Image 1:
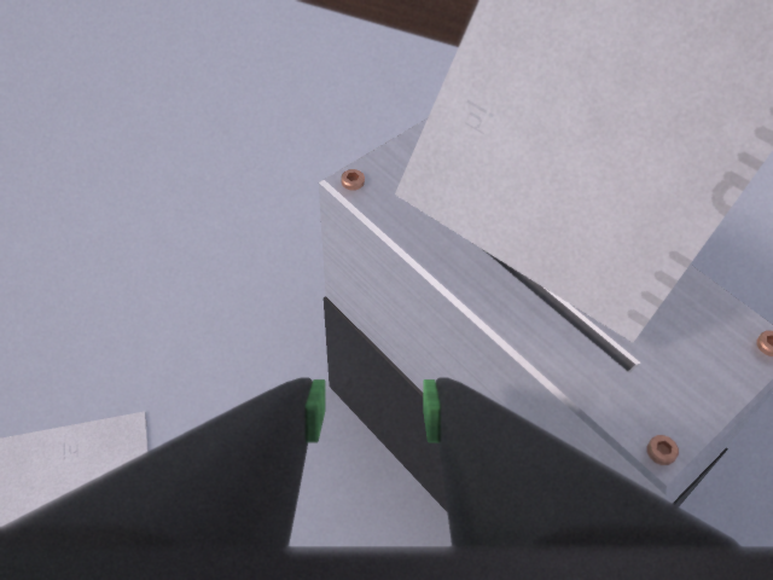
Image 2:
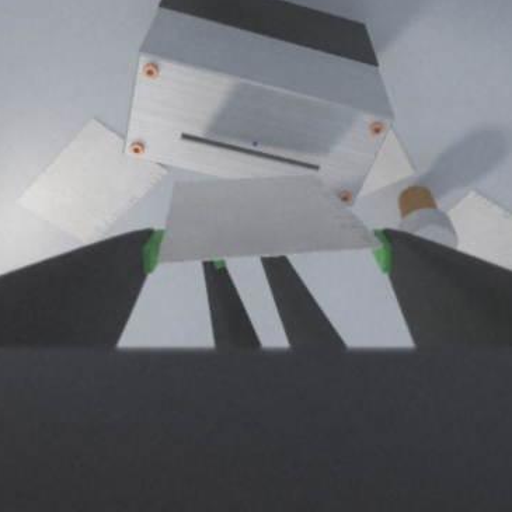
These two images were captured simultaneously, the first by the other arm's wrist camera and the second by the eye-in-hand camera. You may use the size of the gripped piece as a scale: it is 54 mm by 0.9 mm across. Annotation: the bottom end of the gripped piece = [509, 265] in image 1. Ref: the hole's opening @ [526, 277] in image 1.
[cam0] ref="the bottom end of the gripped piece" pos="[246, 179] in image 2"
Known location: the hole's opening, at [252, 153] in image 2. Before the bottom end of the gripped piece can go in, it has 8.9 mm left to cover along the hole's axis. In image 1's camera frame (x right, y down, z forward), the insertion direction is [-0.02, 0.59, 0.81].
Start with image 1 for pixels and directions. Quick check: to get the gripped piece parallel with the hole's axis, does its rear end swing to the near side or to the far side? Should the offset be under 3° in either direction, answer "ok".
near side
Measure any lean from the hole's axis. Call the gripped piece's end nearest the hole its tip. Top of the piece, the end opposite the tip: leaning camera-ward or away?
Away
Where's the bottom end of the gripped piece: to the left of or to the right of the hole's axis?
left
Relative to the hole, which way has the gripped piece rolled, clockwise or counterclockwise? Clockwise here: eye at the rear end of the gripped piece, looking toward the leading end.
counterclockwise
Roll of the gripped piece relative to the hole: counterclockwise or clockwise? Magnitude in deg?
counterclockwise, 16°
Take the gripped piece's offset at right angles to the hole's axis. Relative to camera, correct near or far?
Far
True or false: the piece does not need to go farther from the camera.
False
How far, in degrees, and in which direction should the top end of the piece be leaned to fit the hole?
14° to the left
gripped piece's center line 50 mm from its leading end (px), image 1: [647, 22]
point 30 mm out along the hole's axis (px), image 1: [554, 174]
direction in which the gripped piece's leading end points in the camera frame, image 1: [-0.35, 0.76, 0.55]
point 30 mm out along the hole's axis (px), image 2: [249, 201]
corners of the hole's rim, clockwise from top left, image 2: [182, 134], [320, 166], [318, 171], [181, 139]
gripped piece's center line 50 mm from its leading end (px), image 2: [258, 213]
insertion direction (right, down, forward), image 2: [0.00, -0.58, 0.81]
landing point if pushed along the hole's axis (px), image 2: [247, 165]
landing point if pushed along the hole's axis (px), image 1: [503, 292]
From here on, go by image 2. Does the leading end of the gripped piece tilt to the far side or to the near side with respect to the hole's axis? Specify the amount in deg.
far side, 25°
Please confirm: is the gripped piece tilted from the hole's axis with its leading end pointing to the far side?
yes
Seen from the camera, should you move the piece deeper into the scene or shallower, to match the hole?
Shallower
